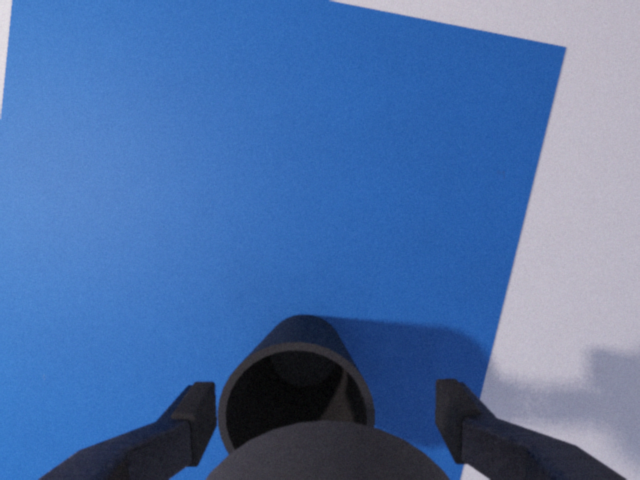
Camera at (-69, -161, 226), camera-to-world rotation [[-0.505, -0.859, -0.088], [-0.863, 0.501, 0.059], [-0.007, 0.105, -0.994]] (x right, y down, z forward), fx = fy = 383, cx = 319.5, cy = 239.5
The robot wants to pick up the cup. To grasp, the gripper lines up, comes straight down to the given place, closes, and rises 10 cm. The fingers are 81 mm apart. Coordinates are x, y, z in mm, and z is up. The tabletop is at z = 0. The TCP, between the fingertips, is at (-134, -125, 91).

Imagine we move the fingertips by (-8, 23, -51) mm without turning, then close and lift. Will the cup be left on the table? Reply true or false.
false

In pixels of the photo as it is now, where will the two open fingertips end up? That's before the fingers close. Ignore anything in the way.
(214, 385) and (373, 383)

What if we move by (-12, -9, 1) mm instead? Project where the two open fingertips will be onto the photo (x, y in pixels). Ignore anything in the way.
(253, 420) and (472, 418)
